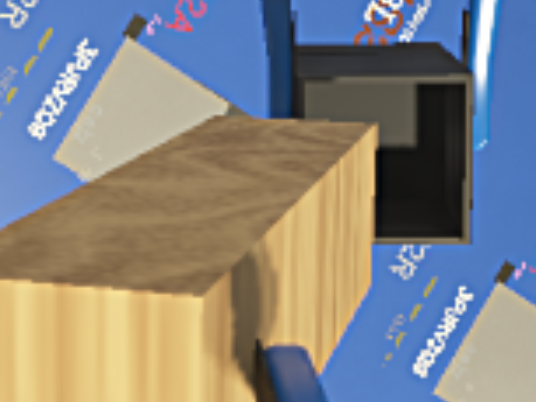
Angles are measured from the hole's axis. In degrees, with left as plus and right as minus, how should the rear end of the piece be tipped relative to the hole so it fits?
-11°
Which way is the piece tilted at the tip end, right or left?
Right
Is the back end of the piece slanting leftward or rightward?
It slants leftward.
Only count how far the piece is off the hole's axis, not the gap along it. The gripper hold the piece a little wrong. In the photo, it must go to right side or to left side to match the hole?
Right side
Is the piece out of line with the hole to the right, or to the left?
left
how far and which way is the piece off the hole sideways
16.7 mm left
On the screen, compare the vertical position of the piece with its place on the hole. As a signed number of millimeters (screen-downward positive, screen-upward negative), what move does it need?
-2.8 mm
